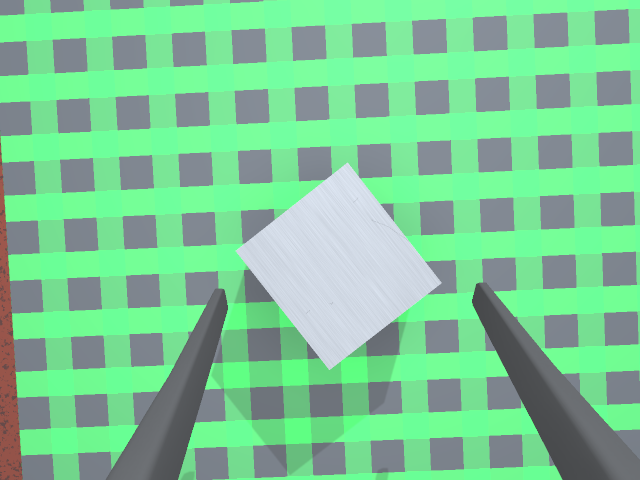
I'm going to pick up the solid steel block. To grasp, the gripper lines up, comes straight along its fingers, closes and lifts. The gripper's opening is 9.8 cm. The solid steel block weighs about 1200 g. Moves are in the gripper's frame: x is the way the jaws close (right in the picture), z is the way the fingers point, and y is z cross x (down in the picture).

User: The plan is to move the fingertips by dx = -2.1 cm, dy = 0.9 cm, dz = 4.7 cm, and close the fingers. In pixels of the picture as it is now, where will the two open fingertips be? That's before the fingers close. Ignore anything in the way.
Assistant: (209, 254) and (396, 250)

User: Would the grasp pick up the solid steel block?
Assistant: No

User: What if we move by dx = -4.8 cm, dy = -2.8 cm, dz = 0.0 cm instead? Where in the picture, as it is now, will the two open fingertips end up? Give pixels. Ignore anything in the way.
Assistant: (79, 239) and (354, 233)

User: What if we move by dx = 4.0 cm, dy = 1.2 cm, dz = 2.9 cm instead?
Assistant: (325, 275) and (528, 270)
